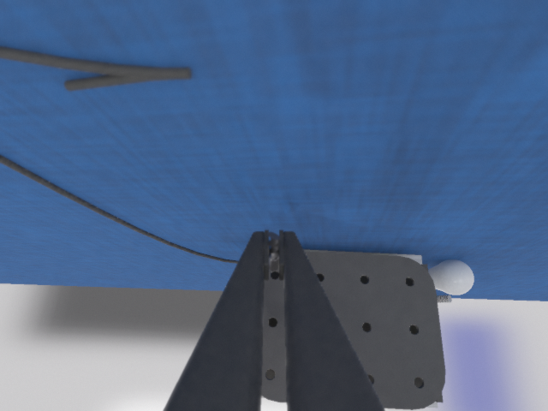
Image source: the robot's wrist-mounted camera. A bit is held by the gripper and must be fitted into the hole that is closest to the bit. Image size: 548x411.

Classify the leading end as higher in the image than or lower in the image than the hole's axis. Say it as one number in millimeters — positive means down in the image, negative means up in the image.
0.3
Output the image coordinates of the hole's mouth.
(275, 275)
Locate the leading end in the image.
(273, 266)
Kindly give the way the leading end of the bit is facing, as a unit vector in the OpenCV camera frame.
[0.00, 0.36, 0.93]
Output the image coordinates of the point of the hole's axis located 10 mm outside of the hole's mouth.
(275, 271)
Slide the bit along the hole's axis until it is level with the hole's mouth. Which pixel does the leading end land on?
(273, 275)
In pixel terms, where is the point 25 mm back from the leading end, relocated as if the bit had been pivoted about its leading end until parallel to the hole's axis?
(273, 255)
